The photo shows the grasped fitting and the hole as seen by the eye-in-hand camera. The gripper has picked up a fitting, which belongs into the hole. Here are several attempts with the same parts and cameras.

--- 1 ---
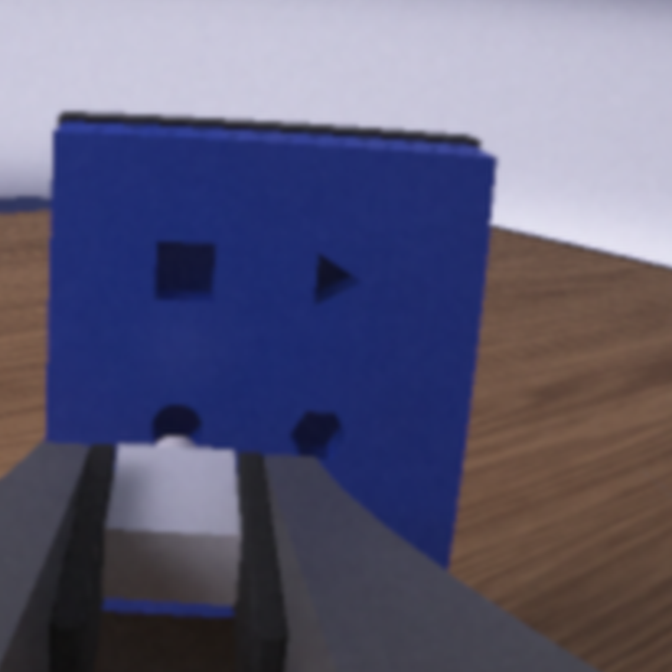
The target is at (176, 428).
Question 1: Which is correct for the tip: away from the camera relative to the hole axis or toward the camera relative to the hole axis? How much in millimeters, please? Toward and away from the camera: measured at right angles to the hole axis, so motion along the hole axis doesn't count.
0 mm
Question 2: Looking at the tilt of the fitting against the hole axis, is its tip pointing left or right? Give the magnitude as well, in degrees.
0°
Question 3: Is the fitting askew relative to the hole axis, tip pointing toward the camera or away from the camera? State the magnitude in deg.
0°

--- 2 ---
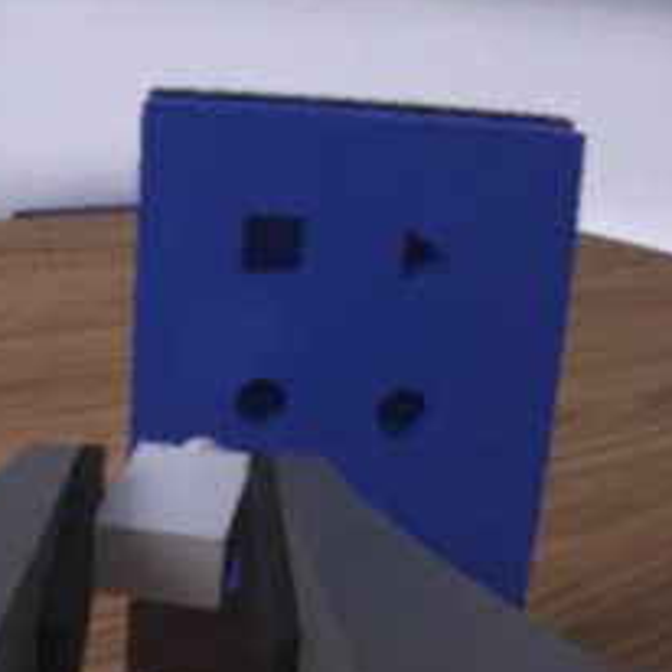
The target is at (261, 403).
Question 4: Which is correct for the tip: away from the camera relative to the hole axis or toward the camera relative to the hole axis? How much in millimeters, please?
4 mm away
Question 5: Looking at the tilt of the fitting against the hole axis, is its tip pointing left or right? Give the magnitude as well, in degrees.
3° right
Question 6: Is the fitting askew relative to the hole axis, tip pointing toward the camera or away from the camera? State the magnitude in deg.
1° toward

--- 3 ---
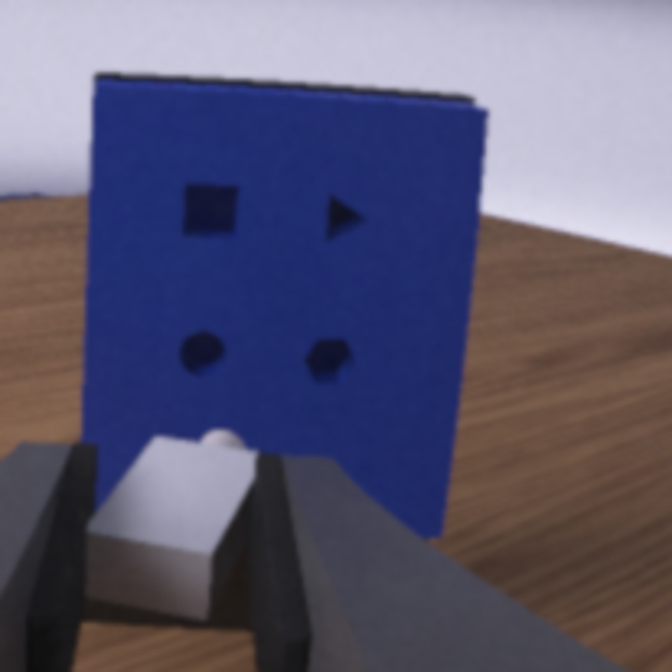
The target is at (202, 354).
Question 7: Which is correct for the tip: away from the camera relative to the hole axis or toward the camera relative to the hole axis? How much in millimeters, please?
3 mm away
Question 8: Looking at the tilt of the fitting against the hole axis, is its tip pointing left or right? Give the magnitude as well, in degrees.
16° right
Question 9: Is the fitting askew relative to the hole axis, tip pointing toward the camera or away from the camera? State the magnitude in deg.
4° toward

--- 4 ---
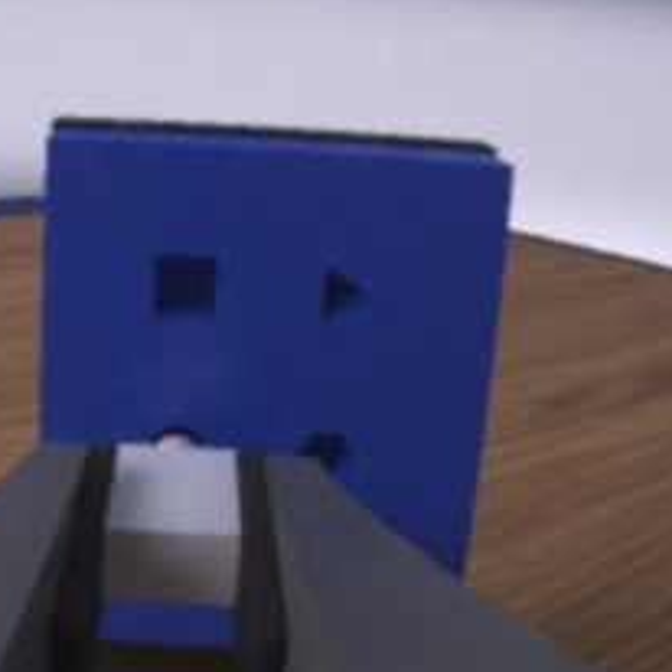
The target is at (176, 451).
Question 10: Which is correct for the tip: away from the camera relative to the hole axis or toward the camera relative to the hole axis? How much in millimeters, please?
0 mm
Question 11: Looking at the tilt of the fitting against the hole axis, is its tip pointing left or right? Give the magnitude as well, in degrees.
0°
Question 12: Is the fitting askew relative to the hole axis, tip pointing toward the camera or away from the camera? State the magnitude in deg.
0°

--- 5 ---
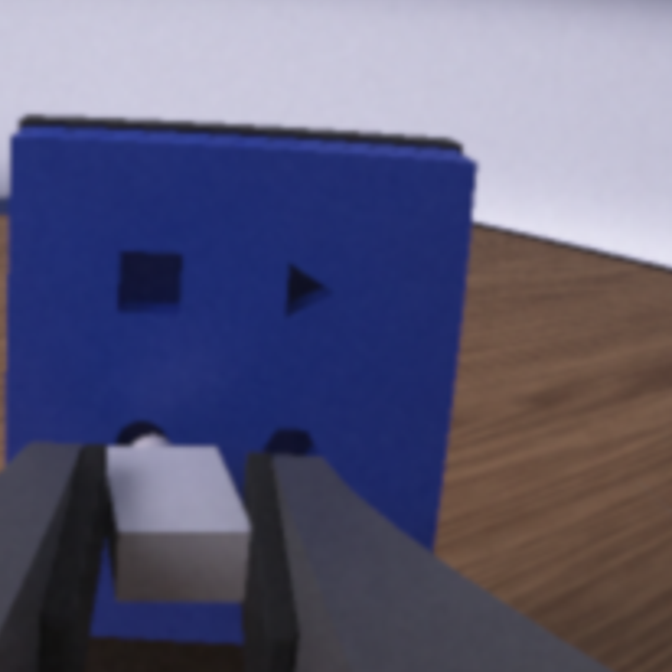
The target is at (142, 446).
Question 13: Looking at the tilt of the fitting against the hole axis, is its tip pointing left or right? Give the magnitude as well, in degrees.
8° left

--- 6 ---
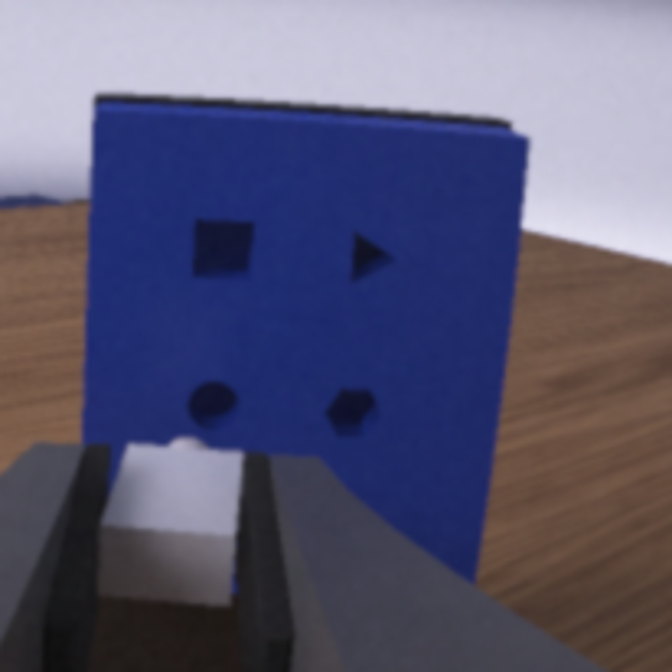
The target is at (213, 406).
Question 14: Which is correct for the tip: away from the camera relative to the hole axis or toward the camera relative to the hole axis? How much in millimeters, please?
2 mm away
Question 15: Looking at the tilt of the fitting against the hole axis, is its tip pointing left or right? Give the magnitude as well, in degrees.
4° right
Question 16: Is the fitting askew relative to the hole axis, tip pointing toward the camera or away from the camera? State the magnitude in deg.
1° away

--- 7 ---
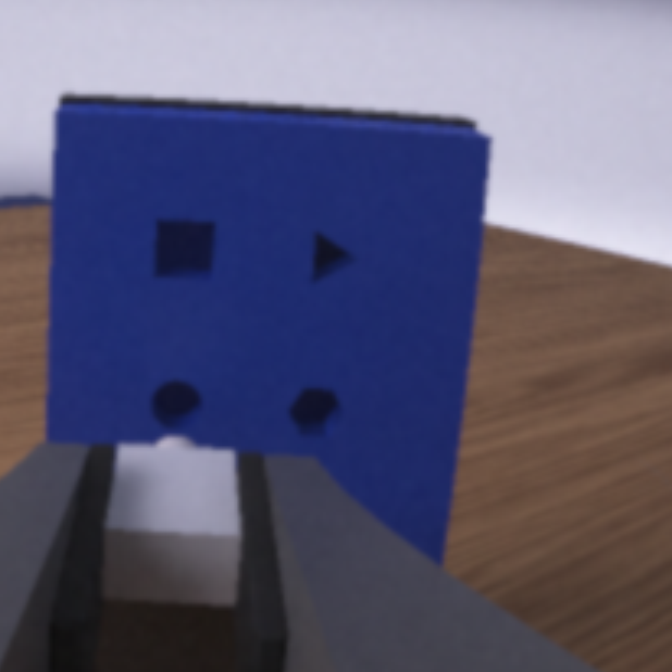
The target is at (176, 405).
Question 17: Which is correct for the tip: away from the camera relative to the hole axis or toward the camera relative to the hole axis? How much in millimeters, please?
2 mm away
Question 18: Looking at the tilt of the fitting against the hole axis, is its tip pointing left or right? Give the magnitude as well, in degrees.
0°
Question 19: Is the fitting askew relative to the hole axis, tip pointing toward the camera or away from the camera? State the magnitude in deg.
0°

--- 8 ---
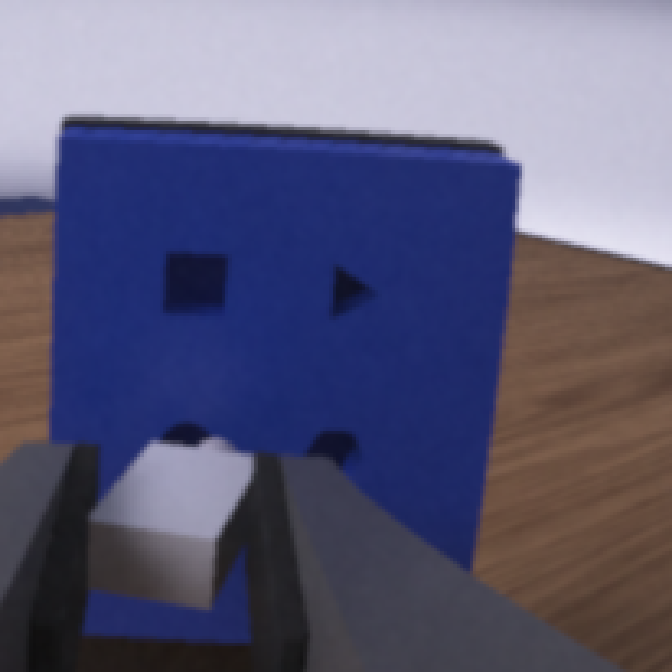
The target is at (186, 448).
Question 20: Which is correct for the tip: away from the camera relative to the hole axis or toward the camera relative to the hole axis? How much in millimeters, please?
0 mm
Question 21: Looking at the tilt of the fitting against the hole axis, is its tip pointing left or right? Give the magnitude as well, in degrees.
14° right
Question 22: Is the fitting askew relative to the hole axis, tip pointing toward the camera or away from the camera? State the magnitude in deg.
1° away
